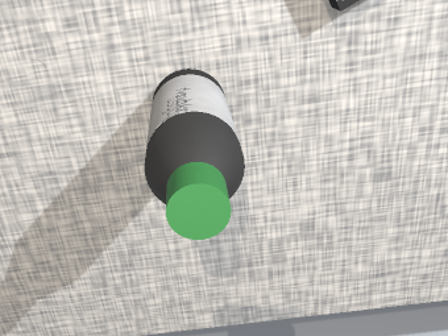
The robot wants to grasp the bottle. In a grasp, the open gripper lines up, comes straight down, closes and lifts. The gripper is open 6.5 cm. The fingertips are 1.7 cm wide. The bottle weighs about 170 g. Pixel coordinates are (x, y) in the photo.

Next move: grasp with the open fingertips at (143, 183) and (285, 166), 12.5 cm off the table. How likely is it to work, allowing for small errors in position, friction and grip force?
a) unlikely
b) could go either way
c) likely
c
